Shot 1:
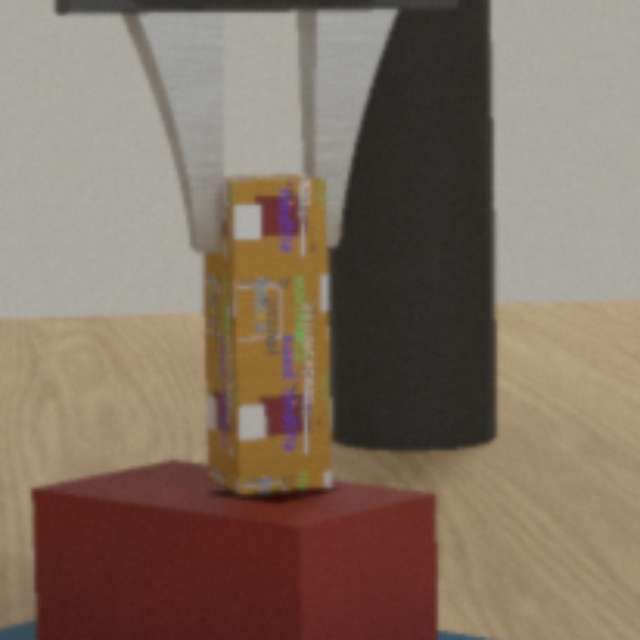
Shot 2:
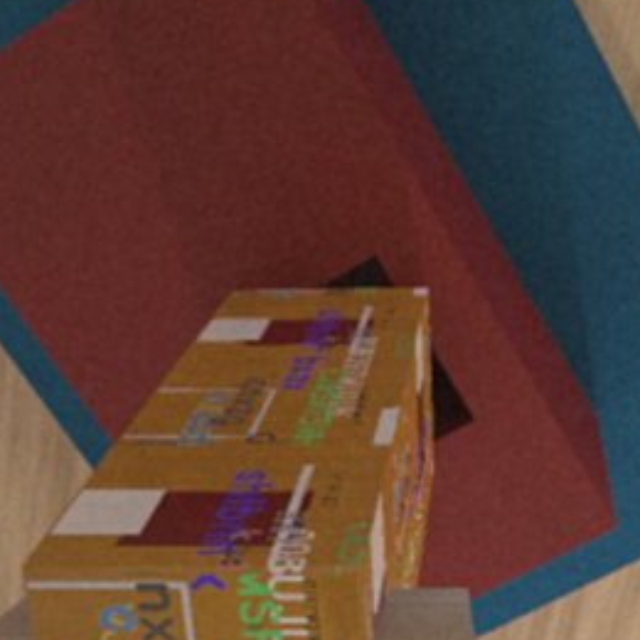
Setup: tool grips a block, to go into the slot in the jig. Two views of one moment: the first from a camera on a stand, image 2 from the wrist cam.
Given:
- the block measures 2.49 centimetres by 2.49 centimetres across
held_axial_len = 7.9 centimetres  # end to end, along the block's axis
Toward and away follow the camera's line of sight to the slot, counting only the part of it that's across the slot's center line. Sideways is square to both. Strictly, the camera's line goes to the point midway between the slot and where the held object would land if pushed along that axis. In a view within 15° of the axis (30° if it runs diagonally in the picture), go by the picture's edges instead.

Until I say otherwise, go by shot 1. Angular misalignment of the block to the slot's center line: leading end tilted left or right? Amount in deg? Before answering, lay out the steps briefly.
Leading end at (269, 483)
50 mm back along its center line: (265, 291)
If it were straight, that would be at (265, 291)
The difference has a component of 0.0 px left
At about 3.89 px/mm, that's 0.0 / 3.89 = 0.0 mm
Its rear end leans asin(0.0 / 50) = 0° that way
Final answer: 0°
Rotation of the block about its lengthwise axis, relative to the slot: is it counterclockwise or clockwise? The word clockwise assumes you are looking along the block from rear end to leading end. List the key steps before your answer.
Across its leading end, its midline runs from (225, 486) to (312, 479)
Matched to the slot, that would run from (238, 489) to (299, 476)
So it's rolled about 29° clockwise
Final answer: clockwise
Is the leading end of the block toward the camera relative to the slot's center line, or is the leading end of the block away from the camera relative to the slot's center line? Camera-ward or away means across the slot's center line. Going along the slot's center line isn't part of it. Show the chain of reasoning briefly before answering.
Shot 1: leading end at (269, 483), slot at (273, 491)
Shot 2: leading end at (336, 381), slot at (344, 385)
Let g be the gap along the axis, d the offset away from shot 1's camera, and s the offset to the right in shot 1
s ≈ -1.1 mm
In shot 1 it looks 2.3 mm out along the axis: 0.98 g + 0.18 d = 2.3
In shot 2 it looks -0.2 mm out along the axis: 0.34 g - 0.94 d - 0.04 s = -0.2
Solving: g = 2.2 mm, d = 1.0 mm
Final answer: away
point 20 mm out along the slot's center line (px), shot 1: (271, 415)
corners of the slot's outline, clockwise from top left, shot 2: (210, 350), (375, 254), (475, 420), (315, 505)
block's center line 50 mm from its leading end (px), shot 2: (272, 547)
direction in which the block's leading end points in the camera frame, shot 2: [0.04, -0.42, 0.91]
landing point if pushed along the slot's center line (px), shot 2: (338, 375)
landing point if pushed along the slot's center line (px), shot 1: (269, 491)
